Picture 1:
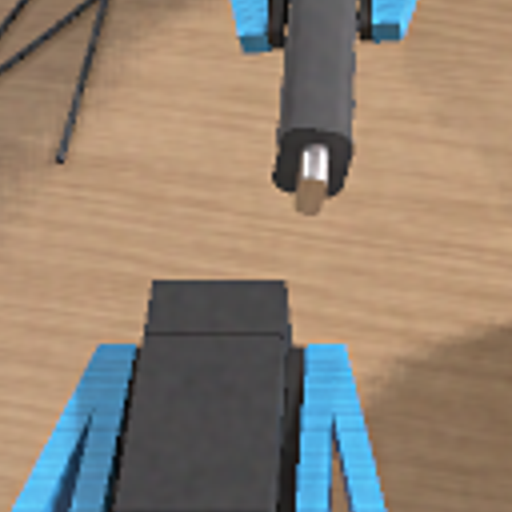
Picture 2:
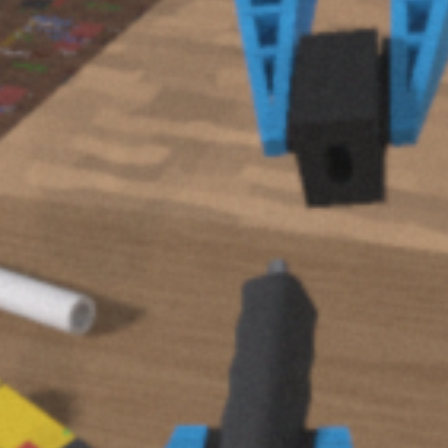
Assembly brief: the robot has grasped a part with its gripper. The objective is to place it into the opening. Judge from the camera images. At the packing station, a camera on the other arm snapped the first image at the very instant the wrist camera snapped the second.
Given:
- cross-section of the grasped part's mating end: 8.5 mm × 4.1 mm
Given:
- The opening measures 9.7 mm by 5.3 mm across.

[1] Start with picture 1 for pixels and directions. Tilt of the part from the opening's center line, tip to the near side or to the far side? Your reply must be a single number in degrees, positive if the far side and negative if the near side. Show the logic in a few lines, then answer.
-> Tip at [310, 197]
30 mm back along its center line: [318, 63]
If it were straight, that would be at [318, 63]
The difference has a component of 0.0 px to the near side
At about 4.77 px/mm, that's 0.0 / 4.77 = 0.0 mm
Its back end leans asin(0.0 / 30) = 0° that way
=> 0
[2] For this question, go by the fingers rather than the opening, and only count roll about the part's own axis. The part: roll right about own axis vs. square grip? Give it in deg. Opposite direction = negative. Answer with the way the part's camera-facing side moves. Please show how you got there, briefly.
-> Across its tip, its midline runs from [297, 195] to [323, 199]
Square in the fingers, that would run from [297, 198] to [323, 196]
So it's rolled about 19° right
=> 19
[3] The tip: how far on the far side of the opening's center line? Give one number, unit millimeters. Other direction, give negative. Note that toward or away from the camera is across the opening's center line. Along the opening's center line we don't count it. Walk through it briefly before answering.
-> Picture 1: tip at [310, 197], opening at [228, 331]
Picture 2: tip at [283, 275], opening at [338, 165]
Let g be the gap along the axis, d the offset away from picture 1's camera, and s the offset to the right in picture 1
s ≈ 9.7 mm
In picture 1 it looks 20.8 mm out along the axis: 0.8 g - 0.6 d + 0.02 s = 20.8
In picture 2 it looks 20.6 mm out along the axis: 0.61 g + 0.74 d + 0.27 s = 20.6
Solving: g = 27.2 mm, d = 1.9 mm
=> 1.9
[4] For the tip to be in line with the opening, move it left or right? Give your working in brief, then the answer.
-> Tip at [310, 197], opening at [228, 331]
Gap along the axis ≈ 27.1 mm
Pushed straight in, it lands at [301, 345]
Its miss has a component of 74.3 px right
Scale that way ≈ 7.63 px/mm
Offset = 74.3 / 7.63 = 9.7 mm
=> left
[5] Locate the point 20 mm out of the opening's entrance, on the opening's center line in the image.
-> [240, 218]
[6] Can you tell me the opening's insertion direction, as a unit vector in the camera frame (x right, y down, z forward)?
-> [0.00, 0.78, -0.63]
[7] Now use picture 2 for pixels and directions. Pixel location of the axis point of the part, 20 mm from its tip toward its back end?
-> [273, 358]
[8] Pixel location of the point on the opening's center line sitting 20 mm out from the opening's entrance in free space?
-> [333, 233]
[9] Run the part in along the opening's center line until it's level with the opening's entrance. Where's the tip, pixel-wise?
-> [295, 181]
